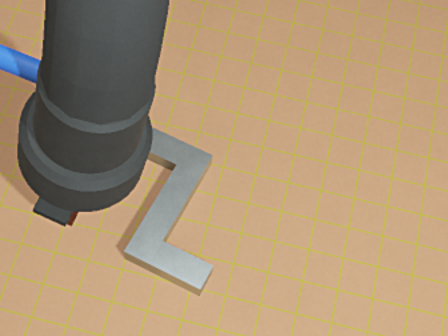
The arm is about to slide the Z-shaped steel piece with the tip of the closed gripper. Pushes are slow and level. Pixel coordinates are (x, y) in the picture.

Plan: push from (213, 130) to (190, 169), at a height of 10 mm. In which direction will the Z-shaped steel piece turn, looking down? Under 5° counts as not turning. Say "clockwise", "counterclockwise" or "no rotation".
no rotation
